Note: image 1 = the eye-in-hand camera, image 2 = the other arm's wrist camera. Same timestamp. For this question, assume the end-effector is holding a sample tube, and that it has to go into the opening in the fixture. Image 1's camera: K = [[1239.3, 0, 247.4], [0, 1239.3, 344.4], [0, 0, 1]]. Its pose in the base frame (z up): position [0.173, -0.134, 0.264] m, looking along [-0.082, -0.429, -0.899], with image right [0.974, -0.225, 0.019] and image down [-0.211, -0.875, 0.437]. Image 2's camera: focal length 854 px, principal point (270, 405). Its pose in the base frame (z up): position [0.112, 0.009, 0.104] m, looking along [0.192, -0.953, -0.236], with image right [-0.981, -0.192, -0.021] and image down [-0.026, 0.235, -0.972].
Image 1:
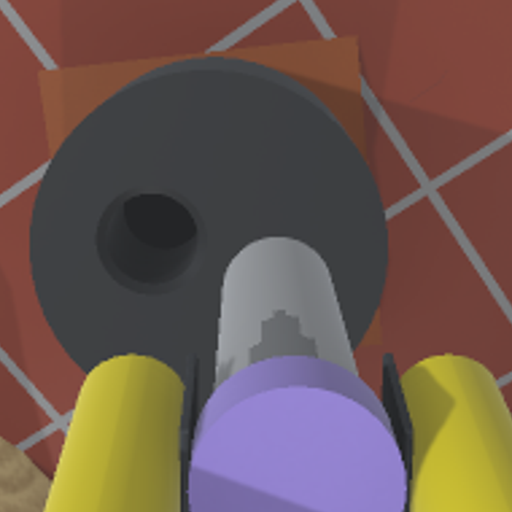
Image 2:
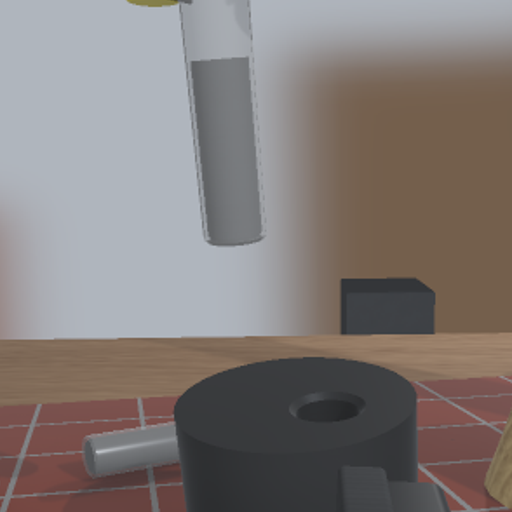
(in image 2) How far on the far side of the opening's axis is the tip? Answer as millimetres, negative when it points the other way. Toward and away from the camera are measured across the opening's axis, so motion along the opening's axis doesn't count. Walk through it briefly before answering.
Image 2: tip at (235, 239), opening at (327, 406)
Image 1: tip at (277, 289), opening at (151, 240)
Let g be the gap along the axis, d the offset away from image 2's camera, and s the offset to the right in image 2
s ≈ -20.9 mm
In image 2 it looks 43.9 mm out along the axis: 0.92 g + 0.4 d + 0.02 s = 43.9
In image 1 it looks 20.1 mm across the axis (right is positive): 0.72 d - 0.69 s = 20.1
Solving: g = 44.7 mm, d = 7.9 mm
So: +7.9
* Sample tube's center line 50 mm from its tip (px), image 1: (287, 393)
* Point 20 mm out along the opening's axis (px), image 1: (142, 263)
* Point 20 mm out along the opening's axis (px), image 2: (323, 335)
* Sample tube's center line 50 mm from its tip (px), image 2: (216, 26)
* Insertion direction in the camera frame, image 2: [0.07, 0.92, 0.39]
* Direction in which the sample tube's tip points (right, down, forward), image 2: [0.07, 0.92, 0.39]
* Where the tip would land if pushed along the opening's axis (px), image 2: (250, 400)
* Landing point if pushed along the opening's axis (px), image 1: (271, 232)
